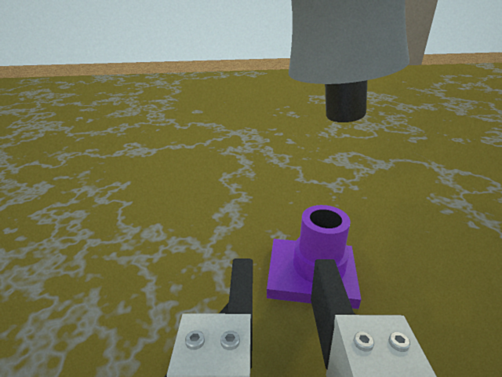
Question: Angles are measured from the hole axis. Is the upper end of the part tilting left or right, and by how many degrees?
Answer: Left, 8 degrees

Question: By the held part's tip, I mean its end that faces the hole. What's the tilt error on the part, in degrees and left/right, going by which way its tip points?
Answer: 8° right

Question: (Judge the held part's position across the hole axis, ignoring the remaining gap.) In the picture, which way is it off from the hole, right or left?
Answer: right

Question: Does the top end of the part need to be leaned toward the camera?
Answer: No

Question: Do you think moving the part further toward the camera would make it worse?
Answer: Yes

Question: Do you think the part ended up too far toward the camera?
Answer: Yes

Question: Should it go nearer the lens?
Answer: No
